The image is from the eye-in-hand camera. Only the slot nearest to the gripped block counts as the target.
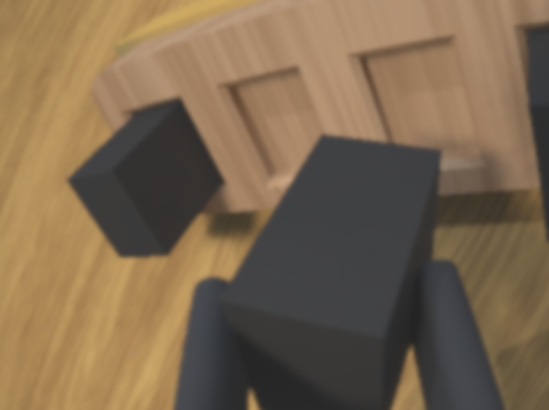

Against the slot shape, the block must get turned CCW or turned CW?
CCW
